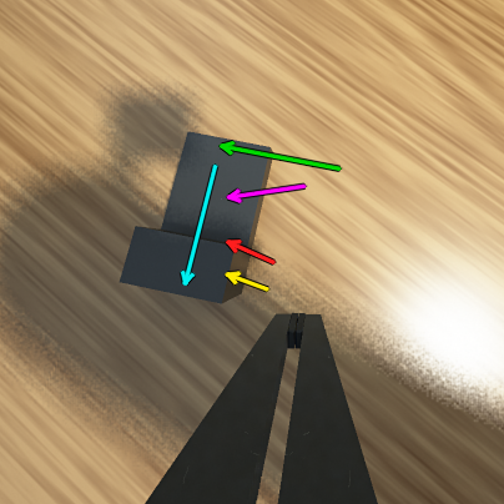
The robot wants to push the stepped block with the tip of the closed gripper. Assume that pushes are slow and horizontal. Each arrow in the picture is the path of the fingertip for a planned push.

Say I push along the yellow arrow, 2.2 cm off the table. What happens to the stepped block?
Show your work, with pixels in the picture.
The push goes from (267, 289) to (227, 274).
In the picture, it goes mostly left.
The center of mass is at (205, 230).
The push's line passes below the center of mass.
Pushing left, below the center of mass, turns it clockwise.
Answer: It slides, and turns clockwise by about 15° (seen from above).
